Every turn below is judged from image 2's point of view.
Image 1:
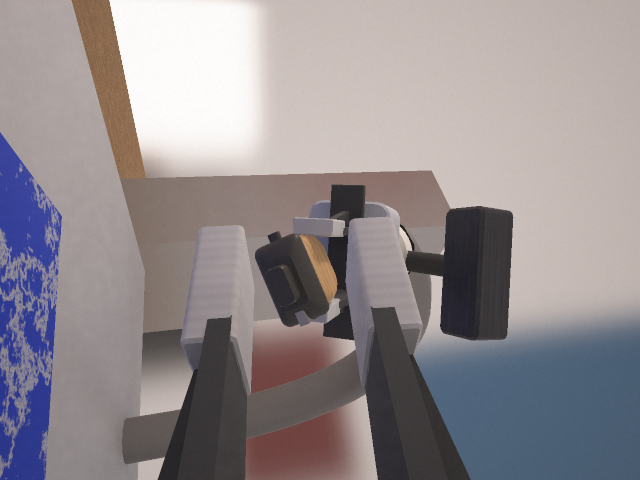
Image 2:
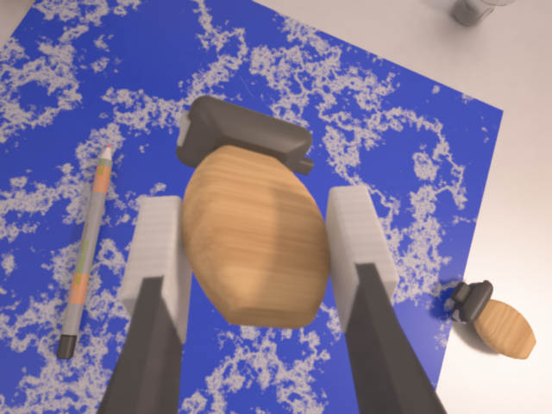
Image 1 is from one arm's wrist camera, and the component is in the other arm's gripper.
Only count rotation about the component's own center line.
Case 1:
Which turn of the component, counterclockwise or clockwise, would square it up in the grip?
counterclockwise
